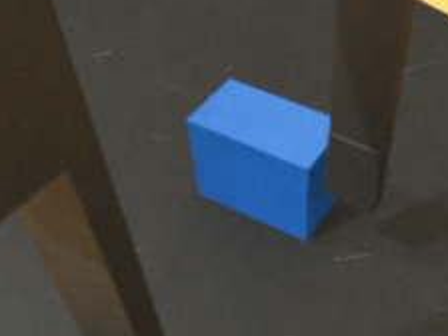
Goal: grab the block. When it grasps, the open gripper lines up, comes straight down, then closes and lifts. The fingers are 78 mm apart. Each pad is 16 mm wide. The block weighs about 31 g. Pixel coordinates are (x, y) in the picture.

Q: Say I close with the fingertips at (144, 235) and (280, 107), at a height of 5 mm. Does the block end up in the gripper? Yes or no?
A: Yes
